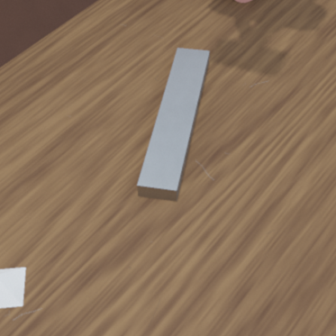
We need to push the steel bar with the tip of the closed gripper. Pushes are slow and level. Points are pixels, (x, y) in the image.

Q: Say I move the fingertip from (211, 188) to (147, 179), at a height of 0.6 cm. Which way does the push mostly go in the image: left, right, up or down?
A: left

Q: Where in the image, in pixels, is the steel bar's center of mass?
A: (177, 116)

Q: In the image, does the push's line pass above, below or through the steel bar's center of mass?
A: Below it

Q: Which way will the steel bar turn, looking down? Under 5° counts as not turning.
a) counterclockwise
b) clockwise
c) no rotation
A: b
